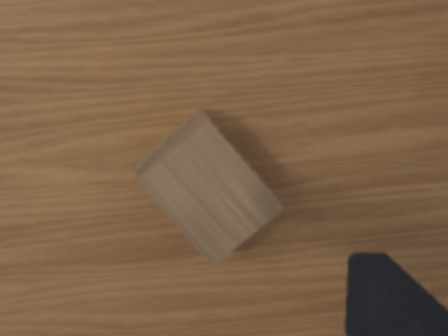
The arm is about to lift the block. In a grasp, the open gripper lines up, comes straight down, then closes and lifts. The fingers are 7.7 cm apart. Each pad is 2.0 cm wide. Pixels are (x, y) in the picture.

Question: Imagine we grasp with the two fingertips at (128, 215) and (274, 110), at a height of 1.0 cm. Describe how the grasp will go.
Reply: It's held firmly, and lifts cleanly.
